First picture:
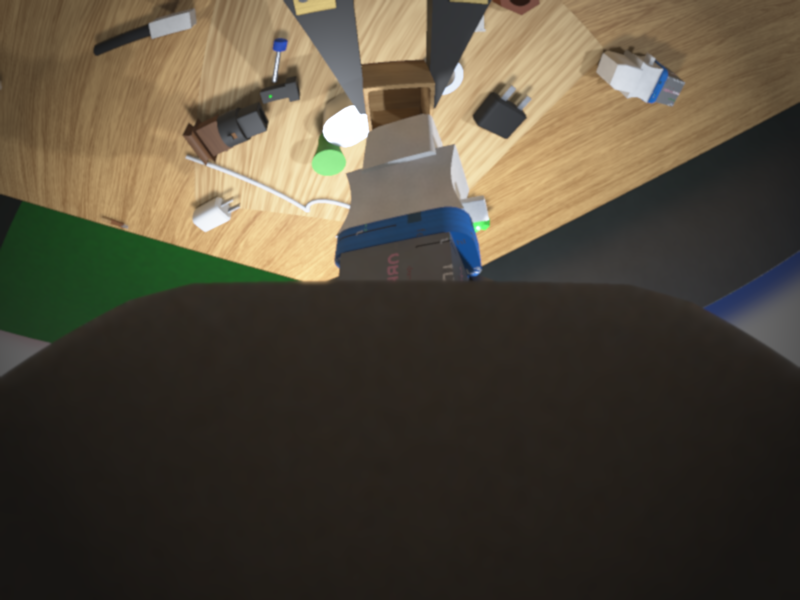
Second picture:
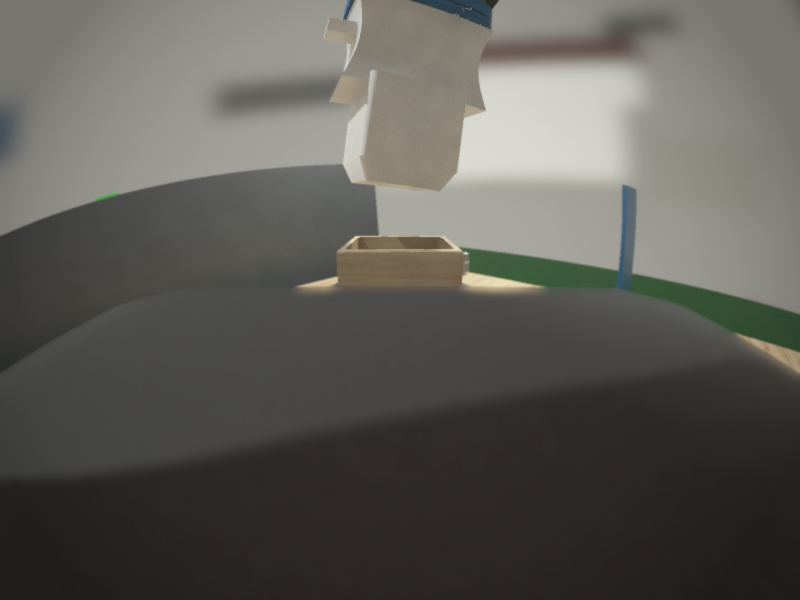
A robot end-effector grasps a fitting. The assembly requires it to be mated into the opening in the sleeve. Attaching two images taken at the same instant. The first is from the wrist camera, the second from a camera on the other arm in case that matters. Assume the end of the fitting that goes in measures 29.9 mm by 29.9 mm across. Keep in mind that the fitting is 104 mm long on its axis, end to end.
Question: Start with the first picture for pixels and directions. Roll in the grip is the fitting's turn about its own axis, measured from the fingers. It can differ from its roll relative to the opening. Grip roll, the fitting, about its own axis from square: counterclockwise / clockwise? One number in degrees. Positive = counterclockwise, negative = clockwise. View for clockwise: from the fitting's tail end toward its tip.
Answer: 19

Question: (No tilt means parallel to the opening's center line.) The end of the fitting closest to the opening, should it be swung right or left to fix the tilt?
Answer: It should be swung left.

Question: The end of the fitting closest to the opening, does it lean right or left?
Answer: It leans right.

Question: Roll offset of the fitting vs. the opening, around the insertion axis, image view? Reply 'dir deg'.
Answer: ccw 19

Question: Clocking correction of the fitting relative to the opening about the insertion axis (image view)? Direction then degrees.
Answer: CW 19 deg

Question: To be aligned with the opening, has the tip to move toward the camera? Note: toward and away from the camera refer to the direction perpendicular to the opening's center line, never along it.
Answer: Yes
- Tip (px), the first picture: (409, 138)
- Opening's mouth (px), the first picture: (400, 113)
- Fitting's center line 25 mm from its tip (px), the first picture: (409, 174)
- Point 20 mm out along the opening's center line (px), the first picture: (404, 135)
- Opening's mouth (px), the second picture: (400, 241)
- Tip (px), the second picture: (393, 186)
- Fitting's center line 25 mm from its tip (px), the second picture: (402, 112)
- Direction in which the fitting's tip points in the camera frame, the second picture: [-0.12, 0.94, 0.31]
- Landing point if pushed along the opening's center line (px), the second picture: (393, 240)
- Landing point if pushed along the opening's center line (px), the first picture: (404, 118)
